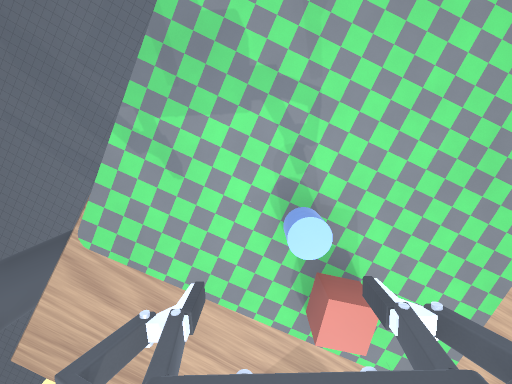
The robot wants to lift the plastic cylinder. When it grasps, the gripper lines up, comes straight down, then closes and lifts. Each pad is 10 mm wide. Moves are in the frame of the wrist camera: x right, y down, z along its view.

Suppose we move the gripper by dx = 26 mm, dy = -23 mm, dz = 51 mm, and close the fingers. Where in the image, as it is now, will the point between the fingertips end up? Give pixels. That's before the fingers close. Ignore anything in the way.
[308, 235]

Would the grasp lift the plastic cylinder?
Yes

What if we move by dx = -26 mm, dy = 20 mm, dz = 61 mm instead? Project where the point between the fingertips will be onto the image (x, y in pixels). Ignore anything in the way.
[244, 283]

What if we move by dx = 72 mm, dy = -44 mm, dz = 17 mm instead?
[387, 213]
